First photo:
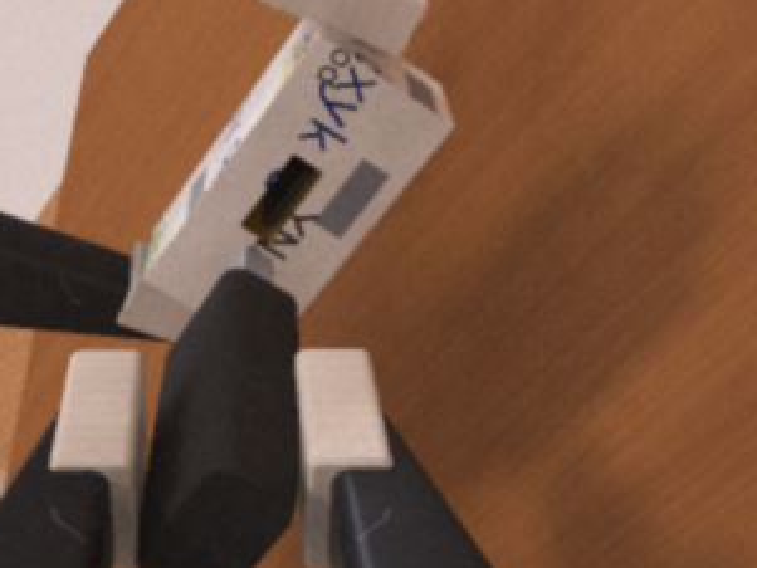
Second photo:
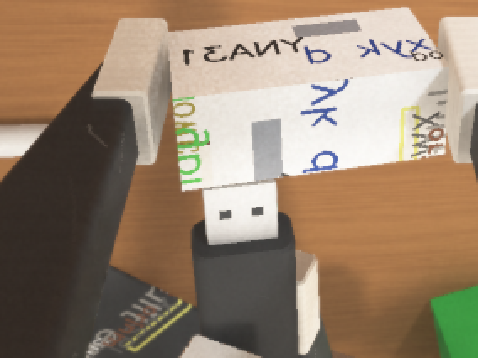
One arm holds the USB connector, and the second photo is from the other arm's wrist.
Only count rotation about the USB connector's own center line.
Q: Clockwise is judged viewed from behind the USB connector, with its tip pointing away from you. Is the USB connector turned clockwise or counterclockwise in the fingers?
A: Clockwise
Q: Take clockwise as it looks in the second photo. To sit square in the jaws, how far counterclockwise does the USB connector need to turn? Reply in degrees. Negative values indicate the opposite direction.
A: -32
